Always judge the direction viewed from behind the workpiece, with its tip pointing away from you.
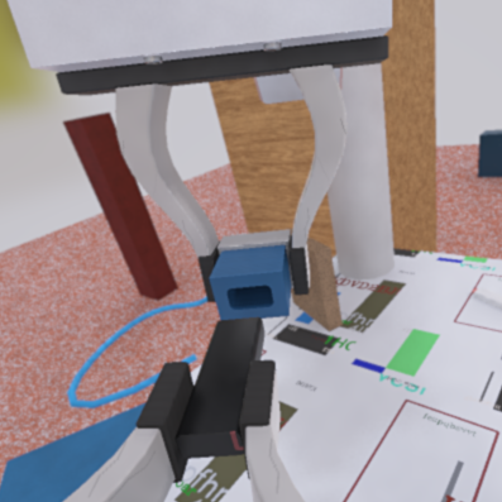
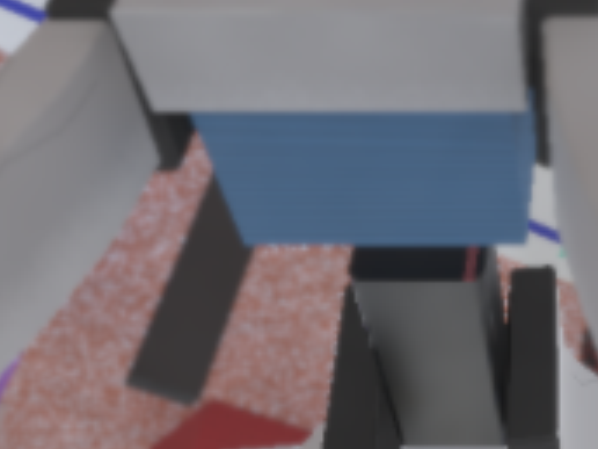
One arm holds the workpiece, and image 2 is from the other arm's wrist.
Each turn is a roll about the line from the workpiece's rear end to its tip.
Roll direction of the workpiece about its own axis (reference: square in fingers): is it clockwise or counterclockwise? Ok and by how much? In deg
counterclockwise, 5°
